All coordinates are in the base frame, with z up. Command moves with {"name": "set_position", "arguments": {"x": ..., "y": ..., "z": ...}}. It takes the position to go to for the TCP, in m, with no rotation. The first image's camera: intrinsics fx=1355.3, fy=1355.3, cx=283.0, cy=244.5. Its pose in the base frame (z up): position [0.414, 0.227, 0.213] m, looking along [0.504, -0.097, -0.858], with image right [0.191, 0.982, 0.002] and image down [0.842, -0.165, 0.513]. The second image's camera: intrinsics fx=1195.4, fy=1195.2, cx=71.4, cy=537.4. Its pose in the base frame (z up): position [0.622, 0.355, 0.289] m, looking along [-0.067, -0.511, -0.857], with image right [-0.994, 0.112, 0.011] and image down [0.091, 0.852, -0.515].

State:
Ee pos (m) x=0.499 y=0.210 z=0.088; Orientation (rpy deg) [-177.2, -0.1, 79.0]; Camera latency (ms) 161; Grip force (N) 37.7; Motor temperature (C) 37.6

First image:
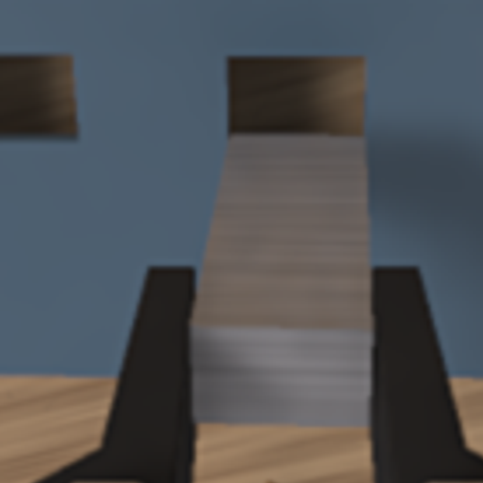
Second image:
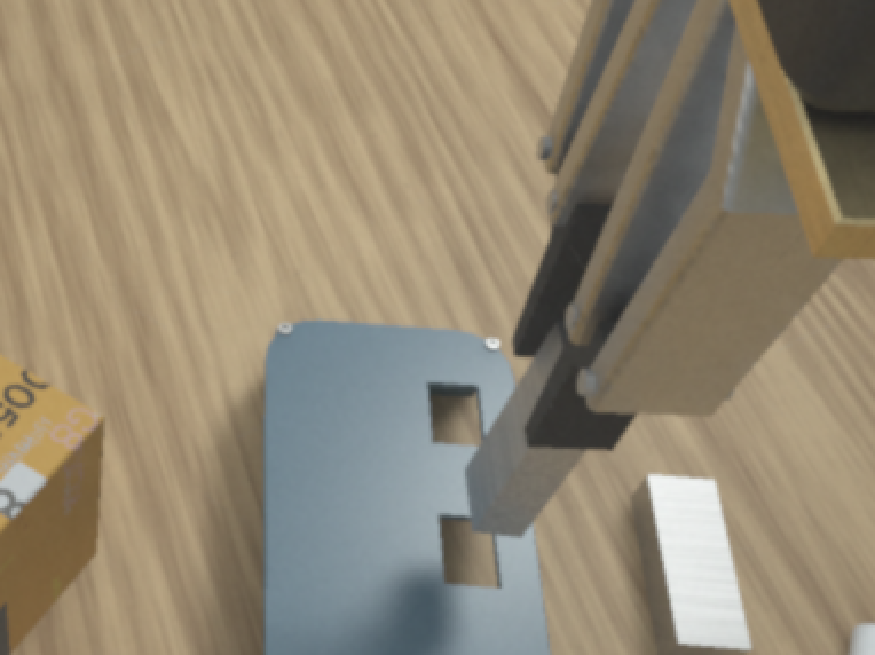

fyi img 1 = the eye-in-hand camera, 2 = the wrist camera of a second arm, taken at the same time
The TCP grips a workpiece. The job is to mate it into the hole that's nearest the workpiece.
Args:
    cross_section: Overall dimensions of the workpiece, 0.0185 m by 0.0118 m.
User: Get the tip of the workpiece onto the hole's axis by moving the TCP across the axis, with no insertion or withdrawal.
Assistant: {"name": "set_position", "arguments": {"x": 0.498, "y": 0.210, "z": 0.088}}
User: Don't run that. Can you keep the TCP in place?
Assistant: {"name": "set_position", "arguments": {"x": 0.499, "y": 0.210, "z": 0.088}}
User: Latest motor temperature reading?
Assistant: 37.6 C
